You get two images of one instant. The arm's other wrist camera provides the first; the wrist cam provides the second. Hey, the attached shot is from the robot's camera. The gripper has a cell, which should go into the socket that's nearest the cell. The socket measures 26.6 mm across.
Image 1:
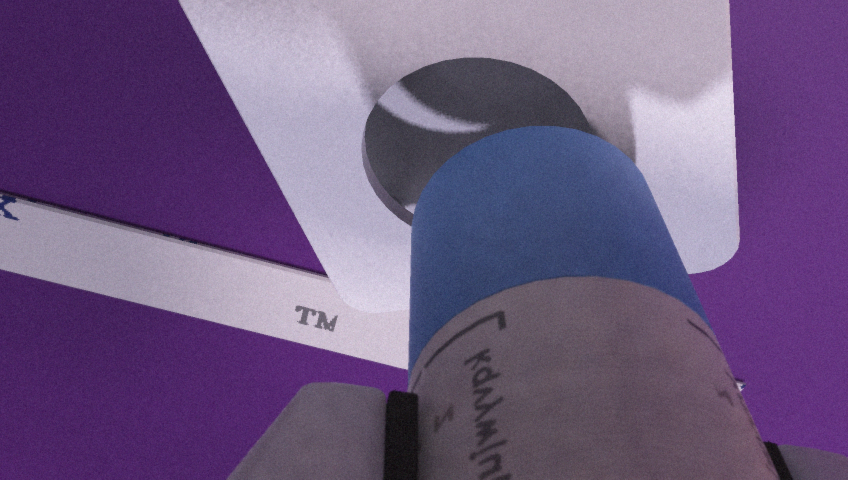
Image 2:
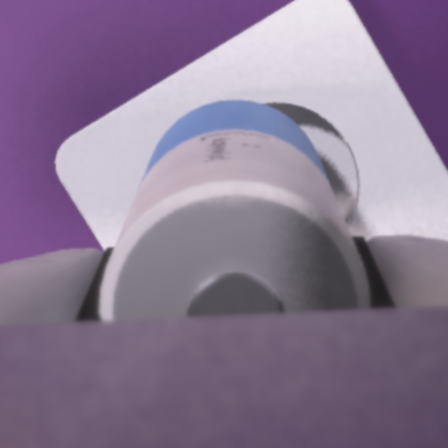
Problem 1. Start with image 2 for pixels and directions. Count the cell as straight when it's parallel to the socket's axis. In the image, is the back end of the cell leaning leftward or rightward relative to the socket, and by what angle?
Leftward, 4.3°
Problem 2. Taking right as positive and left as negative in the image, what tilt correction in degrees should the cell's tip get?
-4.3°
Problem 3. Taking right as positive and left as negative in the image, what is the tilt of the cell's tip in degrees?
4.3°
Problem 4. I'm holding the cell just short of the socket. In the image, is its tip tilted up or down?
Up
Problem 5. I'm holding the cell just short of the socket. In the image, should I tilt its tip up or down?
Down
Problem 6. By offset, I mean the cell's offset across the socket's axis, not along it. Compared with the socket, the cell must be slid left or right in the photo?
Right
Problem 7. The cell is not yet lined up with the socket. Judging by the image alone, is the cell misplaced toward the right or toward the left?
Toward the left
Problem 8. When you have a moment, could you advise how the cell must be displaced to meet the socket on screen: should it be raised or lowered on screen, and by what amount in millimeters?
Lowered, 1.0 mm
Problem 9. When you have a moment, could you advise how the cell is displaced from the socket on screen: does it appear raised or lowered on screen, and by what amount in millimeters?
Raised, 1.0 mm
